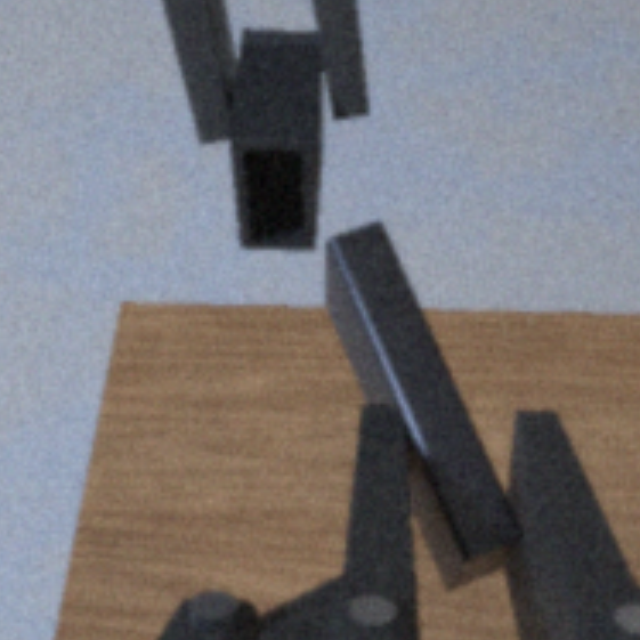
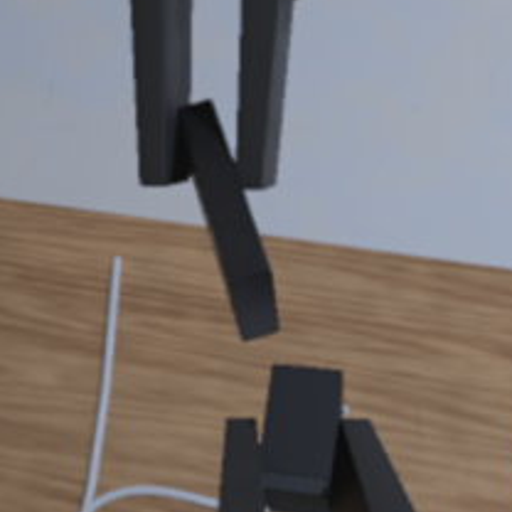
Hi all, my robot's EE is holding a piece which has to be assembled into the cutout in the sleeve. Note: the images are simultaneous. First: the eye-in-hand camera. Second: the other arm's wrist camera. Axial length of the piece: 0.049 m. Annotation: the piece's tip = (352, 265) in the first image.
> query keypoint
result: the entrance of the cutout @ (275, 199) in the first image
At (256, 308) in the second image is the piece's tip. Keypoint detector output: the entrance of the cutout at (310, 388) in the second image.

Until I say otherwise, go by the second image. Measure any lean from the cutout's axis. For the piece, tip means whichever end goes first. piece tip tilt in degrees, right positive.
23
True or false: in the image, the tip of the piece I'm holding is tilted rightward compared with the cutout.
True
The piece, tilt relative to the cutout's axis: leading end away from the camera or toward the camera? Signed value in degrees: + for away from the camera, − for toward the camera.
-13
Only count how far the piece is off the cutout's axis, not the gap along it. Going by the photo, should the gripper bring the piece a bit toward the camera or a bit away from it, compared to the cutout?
A bit away from the camera, 2.1 mm.
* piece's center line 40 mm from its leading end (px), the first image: (457, 506)
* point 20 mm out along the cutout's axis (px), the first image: (265, 302)
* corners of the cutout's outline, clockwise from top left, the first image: (241, 147), (302, 150), (304, 246), (250, 243)
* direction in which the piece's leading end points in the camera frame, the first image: [-0.37, -0.87, 0.34]
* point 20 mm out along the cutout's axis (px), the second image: (322, 298)
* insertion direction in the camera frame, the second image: [-0.16, 0.95, -0.27]
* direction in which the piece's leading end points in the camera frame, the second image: [0.23, 0.85, -0.47]
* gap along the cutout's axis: 15.0 mm
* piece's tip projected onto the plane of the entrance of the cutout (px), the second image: (245, 376)
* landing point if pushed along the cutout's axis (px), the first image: (356, 188)
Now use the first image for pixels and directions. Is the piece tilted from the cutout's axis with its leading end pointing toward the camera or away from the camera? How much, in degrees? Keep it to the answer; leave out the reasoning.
toward, 8°
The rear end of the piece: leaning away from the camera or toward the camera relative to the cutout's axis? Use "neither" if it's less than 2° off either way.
away
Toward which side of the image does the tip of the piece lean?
Left
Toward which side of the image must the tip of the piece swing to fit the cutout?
Right
